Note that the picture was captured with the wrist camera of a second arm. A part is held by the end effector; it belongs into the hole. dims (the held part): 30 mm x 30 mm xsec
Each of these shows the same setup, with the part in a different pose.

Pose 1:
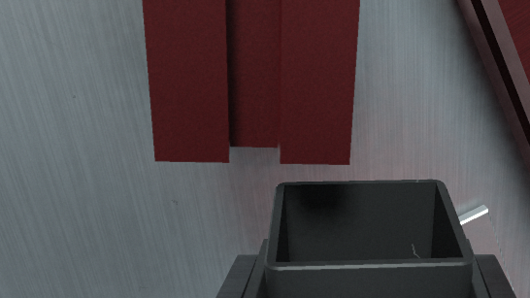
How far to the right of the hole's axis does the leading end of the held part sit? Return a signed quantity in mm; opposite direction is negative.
-19.7
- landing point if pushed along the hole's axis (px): (260, 218)
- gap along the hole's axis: 16.2 mm

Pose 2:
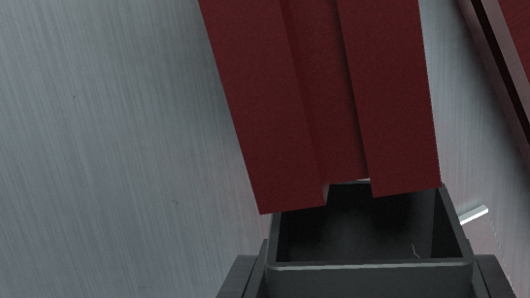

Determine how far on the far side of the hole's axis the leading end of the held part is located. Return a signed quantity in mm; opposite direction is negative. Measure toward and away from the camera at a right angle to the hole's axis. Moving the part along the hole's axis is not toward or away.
-0.5

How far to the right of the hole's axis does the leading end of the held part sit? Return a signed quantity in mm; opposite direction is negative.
-2.2
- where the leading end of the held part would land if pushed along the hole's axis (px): (353, 218)
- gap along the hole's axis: 10.5 mm

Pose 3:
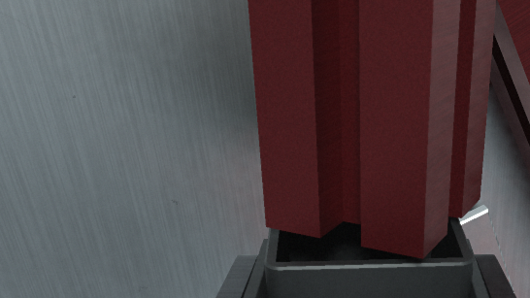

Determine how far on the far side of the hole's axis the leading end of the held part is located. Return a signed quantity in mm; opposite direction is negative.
-1.5

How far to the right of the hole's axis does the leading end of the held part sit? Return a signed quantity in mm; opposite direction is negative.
2.5
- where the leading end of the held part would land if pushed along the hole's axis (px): (378, 221)
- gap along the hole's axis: 1.8 mm

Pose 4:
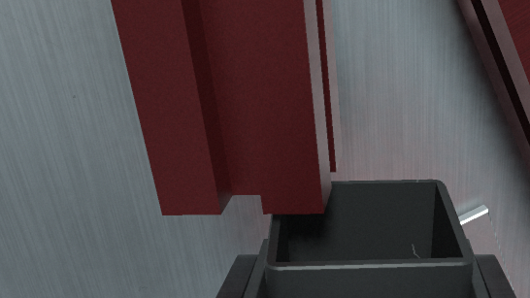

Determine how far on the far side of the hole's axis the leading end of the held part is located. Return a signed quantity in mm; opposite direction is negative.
11.8

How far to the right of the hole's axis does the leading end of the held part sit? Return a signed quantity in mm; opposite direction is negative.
-20.1
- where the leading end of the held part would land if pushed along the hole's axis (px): (261, 195)
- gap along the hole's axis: 3.0 mm

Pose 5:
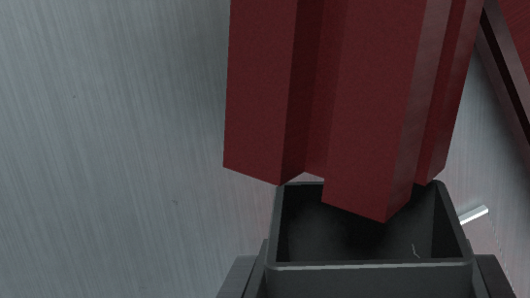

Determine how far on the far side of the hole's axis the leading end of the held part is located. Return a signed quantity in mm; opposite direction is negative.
-0.9

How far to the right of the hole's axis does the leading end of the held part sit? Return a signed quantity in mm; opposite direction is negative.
-4.4
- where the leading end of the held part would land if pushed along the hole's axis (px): (341, 219)
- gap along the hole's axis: 10.5 mm

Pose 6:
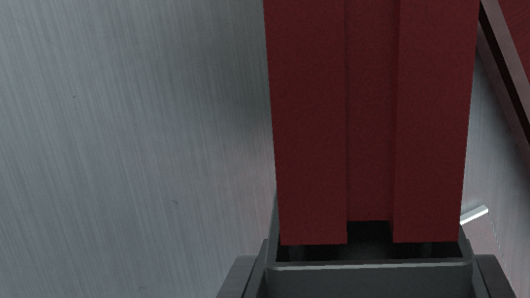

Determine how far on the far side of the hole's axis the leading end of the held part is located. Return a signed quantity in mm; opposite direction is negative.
0.0

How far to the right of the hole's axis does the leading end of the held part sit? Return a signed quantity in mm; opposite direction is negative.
0.0
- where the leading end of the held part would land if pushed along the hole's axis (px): (364, 217)
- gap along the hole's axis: 2.7 mm

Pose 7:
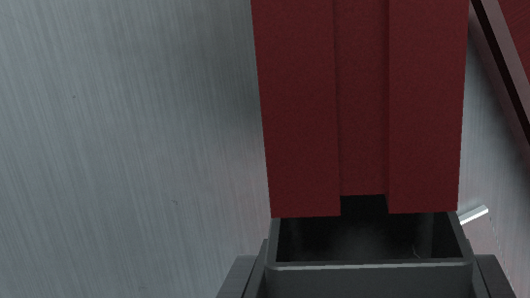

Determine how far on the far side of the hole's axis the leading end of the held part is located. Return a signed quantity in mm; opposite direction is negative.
-2.1

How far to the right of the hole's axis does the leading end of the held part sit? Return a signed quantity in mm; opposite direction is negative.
-0.9
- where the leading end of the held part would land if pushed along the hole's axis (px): (360, 222)
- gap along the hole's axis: 8.4 mm
